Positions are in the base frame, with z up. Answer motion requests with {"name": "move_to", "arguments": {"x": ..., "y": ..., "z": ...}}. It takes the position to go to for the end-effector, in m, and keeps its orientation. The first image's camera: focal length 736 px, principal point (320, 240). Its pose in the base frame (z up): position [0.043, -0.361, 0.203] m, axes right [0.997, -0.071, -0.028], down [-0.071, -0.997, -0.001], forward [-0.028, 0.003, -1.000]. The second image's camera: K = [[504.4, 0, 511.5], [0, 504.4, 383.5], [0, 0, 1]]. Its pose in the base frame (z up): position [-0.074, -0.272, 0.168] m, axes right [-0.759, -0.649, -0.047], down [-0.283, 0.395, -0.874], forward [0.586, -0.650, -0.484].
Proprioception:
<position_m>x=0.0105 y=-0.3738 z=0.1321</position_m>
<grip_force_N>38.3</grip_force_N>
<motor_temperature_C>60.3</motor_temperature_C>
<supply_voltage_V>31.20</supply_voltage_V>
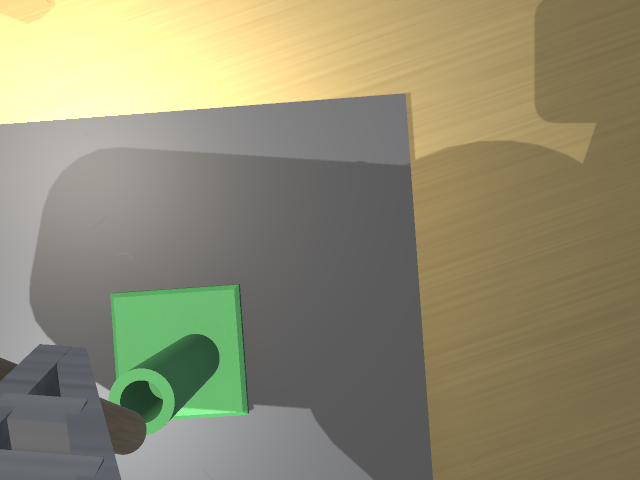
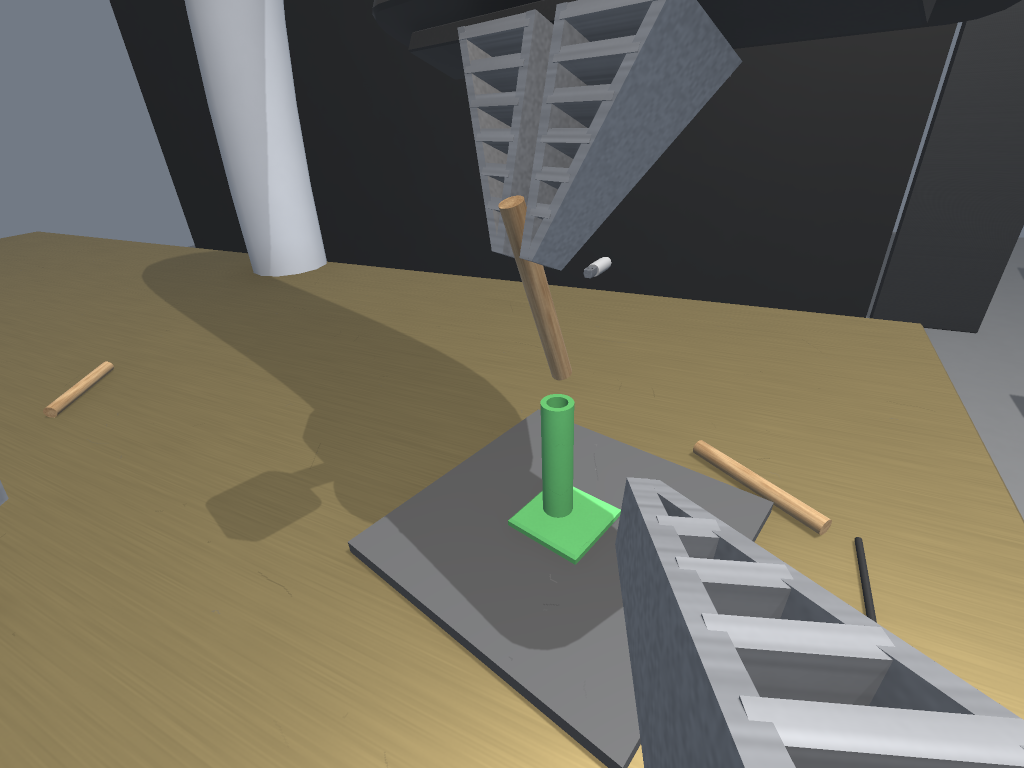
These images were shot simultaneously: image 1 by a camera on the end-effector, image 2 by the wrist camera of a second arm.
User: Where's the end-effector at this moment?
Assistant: x=0.0105 y=-0.3738 z=0.1321

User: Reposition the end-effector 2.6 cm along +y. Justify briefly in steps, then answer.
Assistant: Now at x=0.0105 y=-0.3738 z=0.1321
Move by x=0.0000 y=0.0260 z=0.0000
x: 0.0105 + 0.0000 = 0.0105
y: -0.3738 + 0.0260 = -0.3478
z: 0.1321 + 0.0000 = 0.1321
Final answer: {"name": "move_to", "arguments": {"x": 0.0105, "y": -0.3478, "z": 0.1321}}

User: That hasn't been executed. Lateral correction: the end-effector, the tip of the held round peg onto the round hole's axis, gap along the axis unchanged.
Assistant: {"name": "move_to", "arguments": {"x": 0.0106, "y": -0.3714, "z": 0.1321}}
